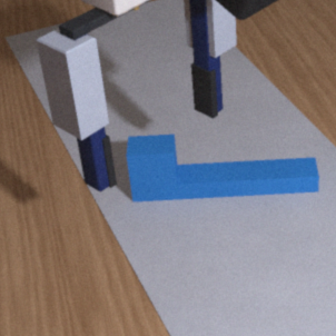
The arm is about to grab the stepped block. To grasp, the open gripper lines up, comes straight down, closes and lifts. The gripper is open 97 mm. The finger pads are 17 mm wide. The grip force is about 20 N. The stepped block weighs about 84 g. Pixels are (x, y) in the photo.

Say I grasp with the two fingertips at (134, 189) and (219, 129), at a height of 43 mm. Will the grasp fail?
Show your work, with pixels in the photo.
Way in: clear.
The fingers overlap it by 4 mm from their tips.
They meet a corner or a slope.
That's too steep for friction to hold.
Answer: Yes.
